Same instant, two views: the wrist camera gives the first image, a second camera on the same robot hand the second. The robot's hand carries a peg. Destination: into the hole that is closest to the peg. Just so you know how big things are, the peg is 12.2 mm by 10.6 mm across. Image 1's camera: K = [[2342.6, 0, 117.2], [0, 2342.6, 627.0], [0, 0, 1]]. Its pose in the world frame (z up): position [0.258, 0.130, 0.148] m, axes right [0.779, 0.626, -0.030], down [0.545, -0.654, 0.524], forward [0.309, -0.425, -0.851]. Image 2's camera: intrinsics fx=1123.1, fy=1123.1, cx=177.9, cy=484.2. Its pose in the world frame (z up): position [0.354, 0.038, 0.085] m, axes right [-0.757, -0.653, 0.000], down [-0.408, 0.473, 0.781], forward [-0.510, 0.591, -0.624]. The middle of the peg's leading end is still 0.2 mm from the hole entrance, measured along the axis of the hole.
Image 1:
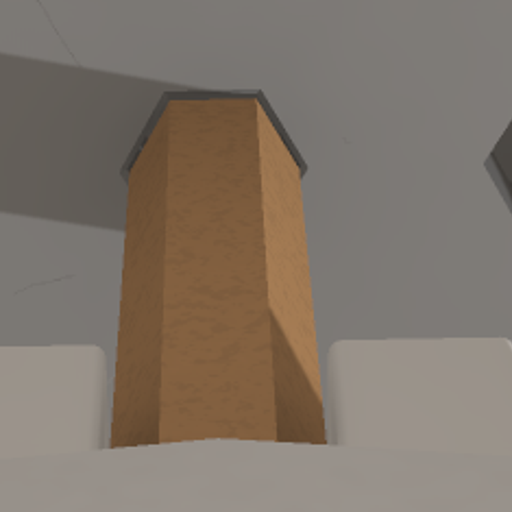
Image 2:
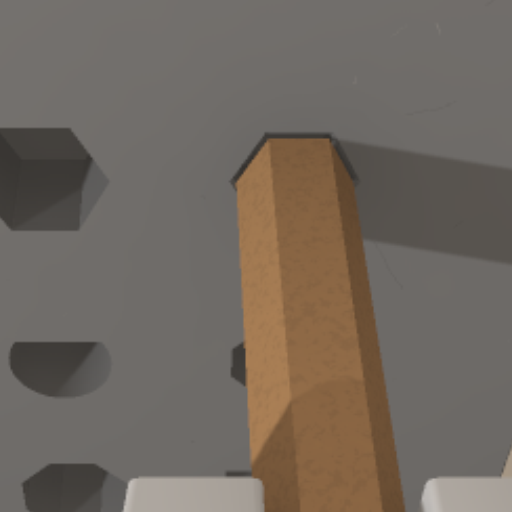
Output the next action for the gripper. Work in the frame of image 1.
It's lined up and straight, so slide it straight in.
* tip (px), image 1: (214, 170)
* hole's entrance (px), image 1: (213, 170)
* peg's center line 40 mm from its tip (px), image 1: (217, 420)
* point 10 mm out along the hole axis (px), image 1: (214, 222)
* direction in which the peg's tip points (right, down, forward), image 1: [0.03, -0.52, 0.85]
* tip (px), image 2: (294, 182)
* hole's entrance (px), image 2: (295, 181)
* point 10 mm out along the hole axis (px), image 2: (301, 243)
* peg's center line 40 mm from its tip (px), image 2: (326, 481)
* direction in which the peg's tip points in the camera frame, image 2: [0.00, -0.78, 0.62]
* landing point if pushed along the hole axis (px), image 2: (294, 181)
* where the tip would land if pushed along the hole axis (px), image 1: (214, 169)
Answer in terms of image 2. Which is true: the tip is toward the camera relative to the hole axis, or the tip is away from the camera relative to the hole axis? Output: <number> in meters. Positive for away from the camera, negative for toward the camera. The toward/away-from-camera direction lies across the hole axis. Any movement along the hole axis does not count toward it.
0.0000
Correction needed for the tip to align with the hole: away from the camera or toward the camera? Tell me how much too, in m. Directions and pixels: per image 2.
0.0000 m
